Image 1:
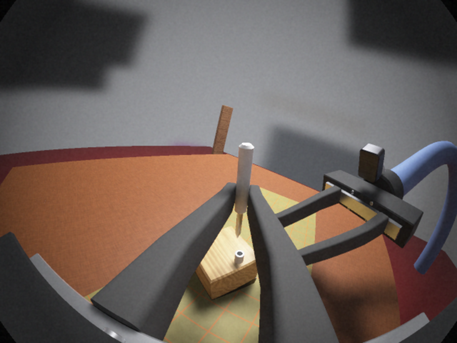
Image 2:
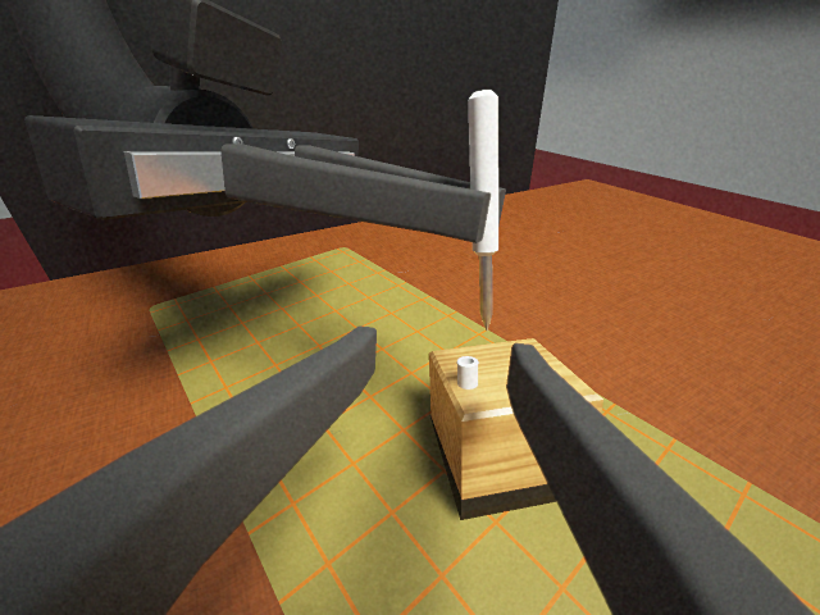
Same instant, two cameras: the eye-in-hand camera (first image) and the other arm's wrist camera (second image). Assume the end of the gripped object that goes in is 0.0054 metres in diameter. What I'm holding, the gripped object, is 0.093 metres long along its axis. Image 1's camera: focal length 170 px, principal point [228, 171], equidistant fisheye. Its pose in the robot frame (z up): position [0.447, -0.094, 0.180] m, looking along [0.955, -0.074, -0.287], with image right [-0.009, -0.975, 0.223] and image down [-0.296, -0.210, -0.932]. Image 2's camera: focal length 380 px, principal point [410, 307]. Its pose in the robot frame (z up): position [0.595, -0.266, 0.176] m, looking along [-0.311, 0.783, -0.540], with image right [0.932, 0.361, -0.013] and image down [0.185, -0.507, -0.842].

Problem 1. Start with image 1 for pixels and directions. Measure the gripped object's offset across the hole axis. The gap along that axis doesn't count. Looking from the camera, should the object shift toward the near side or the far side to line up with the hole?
Near side

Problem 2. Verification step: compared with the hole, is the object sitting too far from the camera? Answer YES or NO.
YES

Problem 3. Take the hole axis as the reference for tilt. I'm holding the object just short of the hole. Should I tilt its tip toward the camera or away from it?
Toward the camera.

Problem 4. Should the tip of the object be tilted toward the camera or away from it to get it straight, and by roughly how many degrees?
Toward the camera, 2°

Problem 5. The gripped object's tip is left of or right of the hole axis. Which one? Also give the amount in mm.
4.2 mm left

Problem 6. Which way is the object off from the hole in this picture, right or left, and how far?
Left, 4.2 mm

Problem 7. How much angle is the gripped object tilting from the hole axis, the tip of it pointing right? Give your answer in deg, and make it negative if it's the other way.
0

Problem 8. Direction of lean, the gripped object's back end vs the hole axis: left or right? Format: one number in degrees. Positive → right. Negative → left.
0
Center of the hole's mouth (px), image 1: [239, 253]
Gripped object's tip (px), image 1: [237, 238]
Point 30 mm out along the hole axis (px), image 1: [242, 232]
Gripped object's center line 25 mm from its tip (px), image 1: [239, 219]
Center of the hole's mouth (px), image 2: [467, 360]
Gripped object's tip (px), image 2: [486, 330]
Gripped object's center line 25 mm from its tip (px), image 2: [485, 275]
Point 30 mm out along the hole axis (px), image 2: [467, 298]
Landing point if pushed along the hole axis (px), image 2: [486, 359]
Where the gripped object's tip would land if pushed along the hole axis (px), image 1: [236, 247]
